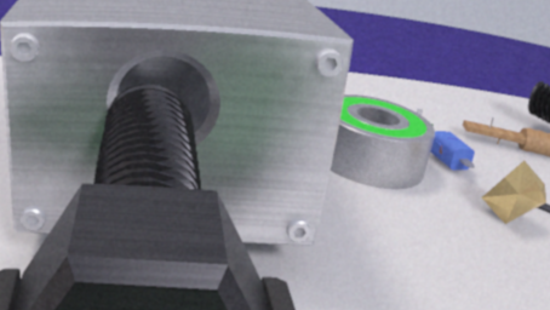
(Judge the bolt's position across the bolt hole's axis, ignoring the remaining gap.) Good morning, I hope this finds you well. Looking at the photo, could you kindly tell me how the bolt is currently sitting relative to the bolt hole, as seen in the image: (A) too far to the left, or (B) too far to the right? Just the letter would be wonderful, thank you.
A

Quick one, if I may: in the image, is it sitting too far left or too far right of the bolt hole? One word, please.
left

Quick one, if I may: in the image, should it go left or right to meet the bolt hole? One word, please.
right

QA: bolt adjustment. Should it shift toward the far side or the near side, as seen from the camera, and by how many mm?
Near side, 3.6 mm
